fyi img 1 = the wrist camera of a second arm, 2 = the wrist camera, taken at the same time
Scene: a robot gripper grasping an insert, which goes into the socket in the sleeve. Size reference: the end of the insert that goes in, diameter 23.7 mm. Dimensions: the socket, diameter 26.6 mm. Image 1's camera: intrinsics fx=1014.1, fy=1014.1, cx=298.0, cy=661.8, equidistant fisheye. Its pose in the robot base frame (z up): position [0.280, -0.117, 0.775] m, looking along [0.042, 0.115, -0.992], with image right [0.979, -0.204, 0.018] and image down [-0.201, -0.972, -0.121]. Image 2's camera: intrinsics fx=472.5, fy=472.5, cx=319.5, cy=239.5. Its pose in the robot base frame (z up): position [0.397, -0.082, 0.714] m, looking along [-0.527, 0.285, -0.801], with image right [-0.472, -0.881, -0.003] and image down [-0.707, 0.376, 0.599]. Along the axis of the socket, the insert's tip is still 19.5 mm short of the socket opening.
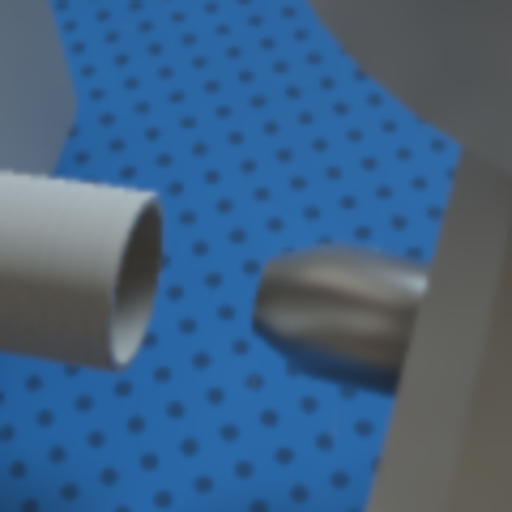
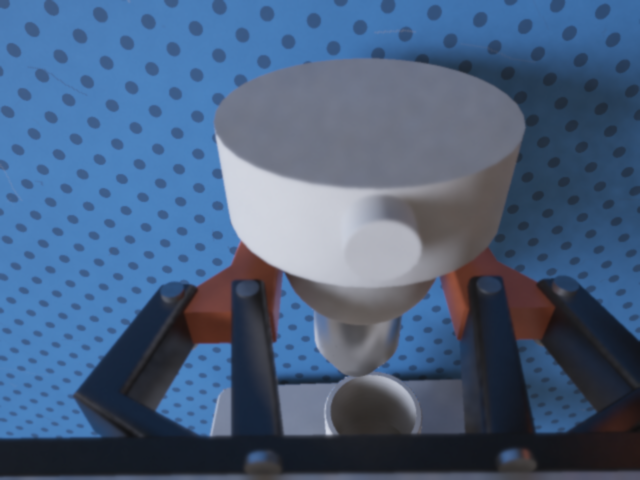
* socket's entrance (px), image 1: (138, 284)
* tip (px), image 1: (263, 295)
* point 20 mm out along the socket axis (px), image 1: (258, 307)
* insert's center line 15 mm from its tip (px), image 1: (351, 315)
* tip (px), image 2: (355, 357)
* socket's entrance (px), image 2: (372, 410)
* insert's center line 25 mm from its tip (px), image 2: (358, 298)
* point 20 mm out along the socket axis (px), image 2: (373, 369)
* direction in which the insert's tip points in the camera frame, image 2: [0.02, 0.78, 0.63]
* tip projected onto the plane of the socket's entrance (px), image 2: (356, 397)
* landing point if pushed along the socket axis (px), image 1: (150, 273)
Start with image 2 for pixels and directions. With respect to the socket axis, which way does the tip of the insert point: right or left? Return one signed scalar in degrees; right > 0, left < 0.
-2
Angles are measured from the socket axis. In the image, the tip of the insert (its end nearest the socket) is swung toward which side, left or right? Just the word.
left
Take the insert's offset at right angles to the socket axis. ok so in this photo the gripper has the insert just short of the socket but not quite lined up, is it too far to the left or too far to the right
too far to the left
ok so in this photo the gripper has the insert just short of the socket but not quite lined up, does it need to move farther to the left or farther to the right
farther to the right
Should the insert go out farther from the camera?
No
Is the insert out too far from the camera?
Yes
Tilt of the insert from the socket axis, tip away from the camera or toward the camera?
away
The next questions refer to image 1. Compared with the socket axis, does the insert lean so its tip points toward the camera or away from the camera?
away
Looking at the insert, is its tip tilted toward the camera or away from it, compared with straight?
away
